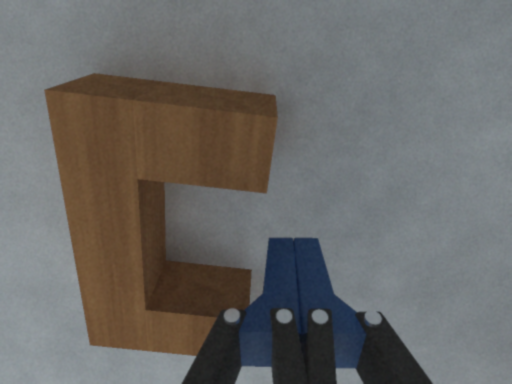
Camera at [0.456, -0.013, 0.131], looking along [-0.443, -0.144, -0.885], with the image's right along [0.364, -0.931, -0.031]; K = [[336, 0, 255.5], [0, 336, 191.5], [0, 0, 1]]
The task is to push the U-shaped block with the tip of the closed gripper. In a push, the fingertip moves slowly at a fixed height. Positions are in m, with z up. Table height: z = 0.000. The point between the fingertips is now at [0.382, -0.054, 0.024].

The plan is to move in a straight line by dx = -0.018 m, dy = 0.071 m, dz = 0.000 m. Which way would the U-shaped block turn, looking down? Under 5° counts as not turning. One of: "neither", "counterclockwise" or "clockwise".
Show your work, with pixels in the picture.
The push goes from [292, 255] to [106, 233].
In the picture, it goes mostly left.
The center of mass is at [159, 228]. Projected to the push's height, it's at [153, 240].
The push's line passes through the center of mass.
Pushing left, through the center of mass, slides it with almost no turn.
Answer: neither
